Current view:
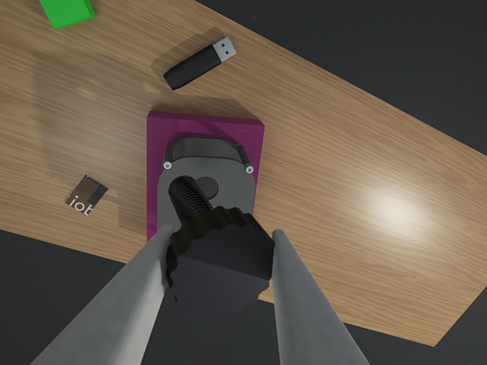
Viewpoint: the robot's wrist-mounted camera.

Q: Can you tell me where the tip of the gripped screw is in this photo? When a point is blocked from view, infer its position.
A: [183, 188]
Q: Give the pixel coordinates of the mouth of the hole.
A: [205, 188]
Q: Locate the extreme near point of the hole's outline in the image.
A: [205, 176]
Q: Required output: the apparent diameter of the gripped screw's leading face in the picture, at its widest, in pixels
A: 29
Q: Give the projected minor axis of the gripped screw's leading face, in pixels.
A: 25
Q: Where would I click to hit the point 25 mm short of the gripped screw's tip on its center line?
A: [195, 211]
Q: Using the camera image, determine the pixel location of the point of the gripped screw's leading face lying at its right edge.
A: [197, 187]
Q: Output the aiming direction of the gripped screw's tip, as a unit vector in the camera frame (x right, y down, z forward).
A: [-0.36, -0.39, 0.85]
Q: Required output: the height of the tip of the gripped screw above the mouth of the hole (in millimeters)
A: 27
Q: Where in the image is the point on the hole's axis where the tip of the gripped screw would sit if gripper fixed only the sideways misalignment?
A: [207, 209]
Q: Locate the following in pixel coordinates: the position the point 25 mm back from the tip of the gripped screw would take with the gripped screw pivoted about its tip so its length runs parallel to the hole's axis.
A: [182, 212]
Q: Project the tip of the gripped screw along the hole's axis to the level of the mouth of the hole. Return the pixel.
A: [184, 169]
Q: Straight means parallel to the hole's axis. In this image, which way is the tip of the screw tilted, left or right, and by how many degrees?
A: Left, 12.9 degrees
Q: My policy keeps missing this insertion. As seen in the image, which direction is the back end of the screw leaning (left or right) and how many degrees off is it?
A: Right, 12.9 degrees
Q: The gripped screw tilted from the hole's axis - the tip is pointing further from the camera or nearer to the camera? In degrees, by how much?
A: 0.4 degrees nearer
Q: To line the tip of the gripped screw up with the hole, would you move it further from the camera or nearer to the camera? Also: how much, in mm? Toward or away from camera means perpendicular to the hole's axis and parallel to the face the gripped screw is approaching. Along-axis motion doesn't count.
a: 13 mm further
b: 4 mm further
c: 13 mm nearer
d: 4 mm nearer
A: a
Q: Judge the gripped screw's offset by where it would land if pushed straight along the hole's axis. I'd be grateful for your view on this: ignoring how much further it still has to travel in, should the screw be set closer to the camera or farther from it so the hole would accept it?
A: farther
